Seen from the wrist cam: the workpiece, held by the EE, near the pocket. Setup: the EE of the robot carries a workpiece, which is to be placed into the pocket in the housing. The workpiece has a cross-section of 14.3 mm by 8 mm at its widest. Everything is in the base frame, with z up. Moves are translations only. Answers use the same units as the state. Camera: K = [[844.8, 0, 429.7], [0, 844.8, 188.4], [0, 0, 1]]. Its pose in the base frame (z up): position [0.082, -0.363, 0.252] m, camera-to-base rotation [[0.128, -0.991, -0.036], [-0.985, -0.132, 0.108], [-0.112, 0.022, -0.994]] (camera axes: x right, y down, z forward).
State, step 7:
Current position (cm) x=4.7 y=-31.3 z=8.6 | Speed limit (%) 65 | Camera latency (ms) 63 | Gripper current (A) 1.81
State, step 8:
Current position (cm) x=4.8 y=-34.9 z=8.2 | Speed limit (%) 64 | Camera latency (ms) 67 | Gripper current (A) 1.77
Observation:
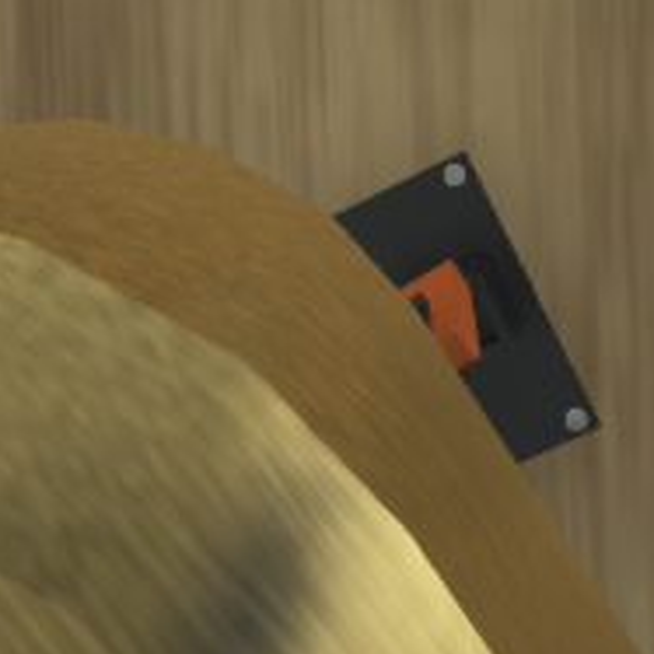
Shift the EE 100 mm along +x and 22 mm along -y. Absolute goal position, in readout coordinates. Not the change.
x=14.8 y=-37.1 z=8.2
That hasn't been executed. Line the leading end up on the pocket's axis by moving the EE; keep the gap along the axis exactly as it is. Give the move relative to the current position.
x=-1.3 y=-0.3 z=0.0
